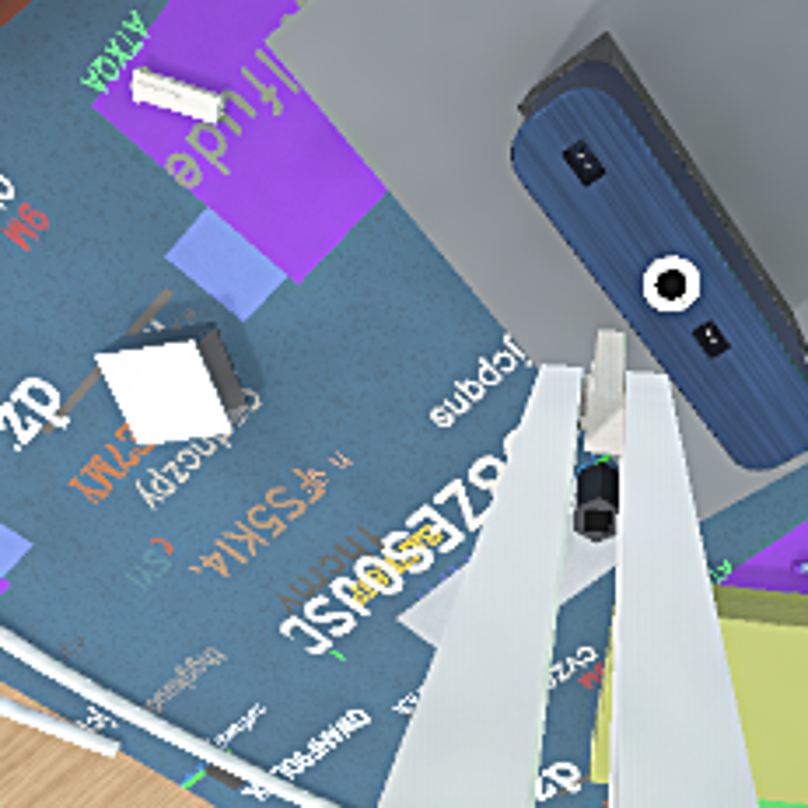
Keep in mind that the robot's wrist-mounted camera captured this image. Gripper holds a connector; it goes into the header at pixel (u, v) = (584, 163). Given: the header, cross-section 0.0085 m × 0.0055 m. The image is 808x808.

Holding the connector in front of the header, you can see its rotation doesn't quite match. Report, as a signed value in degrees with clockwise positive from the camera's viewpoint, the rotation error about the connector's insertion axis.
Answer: +40 degrees
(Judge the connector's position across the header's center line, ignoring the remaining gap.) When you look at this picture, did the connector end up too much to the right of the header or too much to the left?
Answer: right
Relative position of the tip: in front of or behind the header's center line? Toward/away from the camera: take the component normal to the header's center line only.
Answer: Behind
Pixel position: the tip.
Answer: [610, 351]
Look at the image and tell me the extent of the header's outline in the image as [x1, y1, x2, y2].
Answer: [560, 137, 607, 188]
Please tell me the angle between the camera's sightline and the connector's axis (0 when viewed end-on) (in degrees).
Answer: 26°
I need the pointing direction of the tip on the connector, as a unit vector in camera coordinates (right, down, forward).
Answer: [0.02, -0.49, 0.87]
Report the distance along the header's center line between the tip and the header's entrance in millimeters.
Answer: Hard to tell from nearly end-on: probably 28 to 47 mm. A side view would help.
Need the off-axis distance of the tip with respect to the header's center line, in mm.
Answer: 24.4 mm
